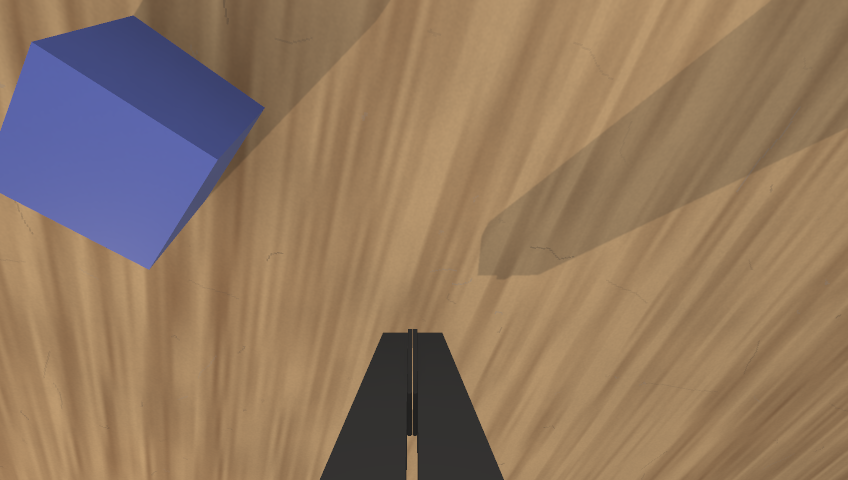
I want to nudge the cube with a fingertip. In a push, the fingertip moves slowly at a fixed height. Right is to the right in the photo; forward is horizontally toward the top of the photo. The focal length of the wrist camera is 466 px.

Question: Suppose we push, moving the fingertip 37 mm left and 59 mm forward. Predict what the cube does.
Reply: It slides, and turns counterclockwise by about 40° (seen from above).
